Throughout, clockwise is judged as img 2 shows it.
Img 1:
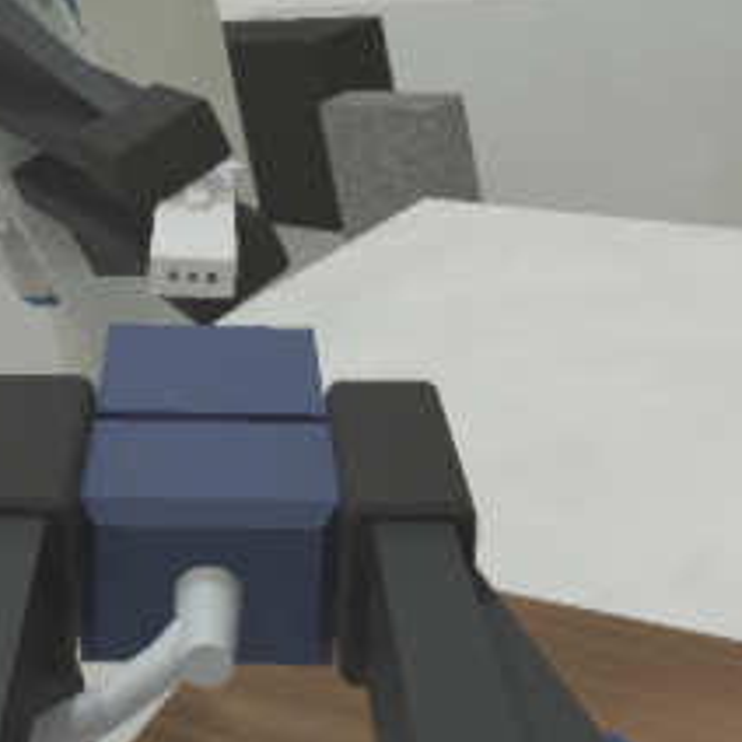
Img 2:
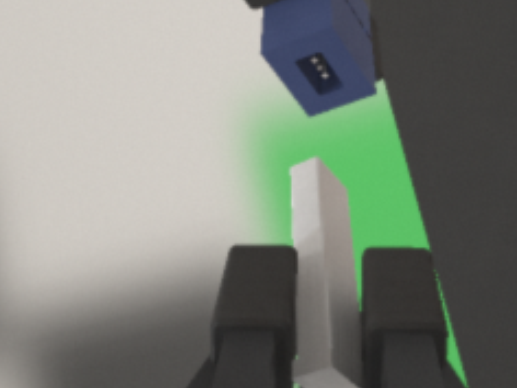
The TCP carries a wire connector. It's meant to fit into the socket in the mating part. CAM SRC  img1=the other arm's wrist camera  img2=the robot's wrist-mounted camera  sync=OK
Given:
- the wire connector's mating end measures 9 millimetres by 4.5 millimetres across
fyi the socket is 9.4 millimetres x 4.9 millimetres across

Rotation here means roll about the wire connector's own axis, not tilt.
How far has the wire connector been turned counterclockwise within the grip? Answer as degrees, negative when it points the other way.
29
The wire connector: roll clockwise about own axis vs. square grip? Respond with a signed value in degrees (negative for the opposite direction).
-29
